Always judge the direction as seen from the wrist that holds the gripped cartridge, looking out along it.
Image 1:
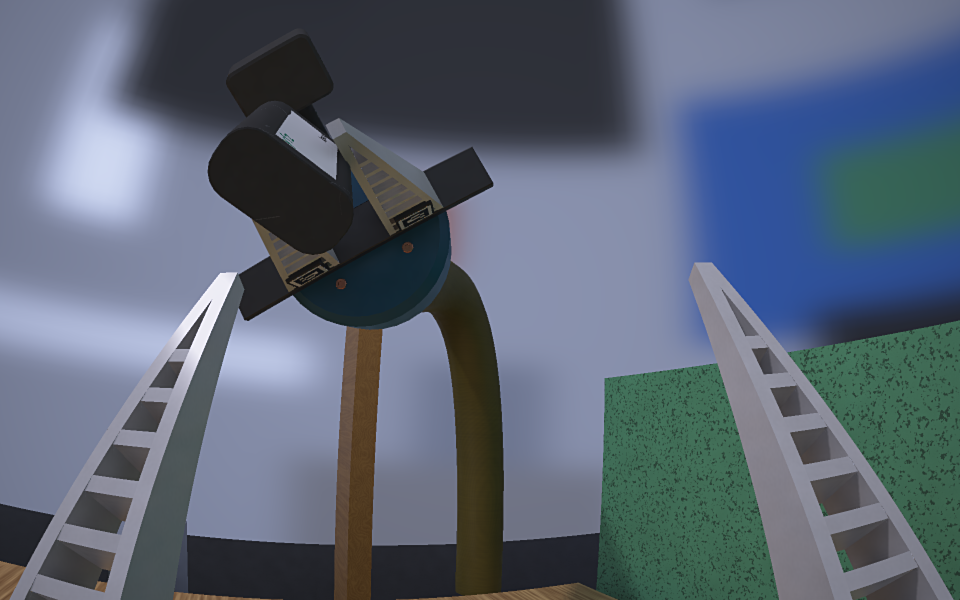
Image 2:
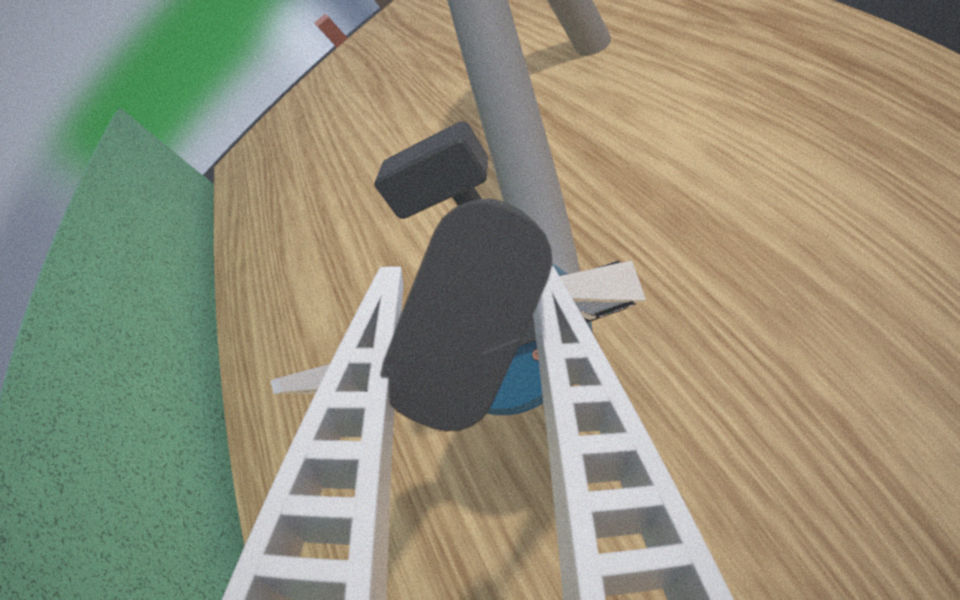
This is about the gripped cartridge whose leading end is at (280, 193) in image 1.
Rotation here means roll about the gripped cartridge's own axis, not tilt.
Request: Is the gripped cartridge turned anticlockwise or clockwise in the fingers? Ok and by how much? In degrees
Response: 24° clockwise
